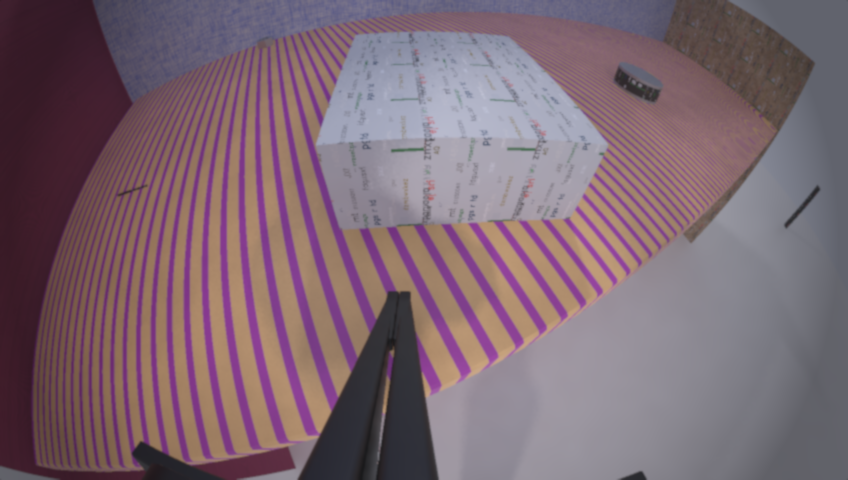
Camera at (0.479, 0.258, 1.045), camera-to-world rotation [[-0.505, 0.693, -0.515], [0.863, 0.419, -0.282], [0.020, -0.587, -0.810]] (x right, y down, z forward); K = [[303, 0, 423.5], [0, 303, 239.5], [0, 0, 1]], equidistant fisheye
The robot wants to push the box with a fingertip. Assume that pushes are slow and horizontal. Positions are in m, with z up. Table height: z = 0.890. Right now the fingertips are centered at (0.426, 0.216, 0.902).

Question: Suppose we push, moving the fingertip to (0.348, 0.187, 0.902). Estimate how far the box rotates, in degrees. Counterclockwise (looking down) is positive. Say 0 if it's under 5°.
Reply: 0
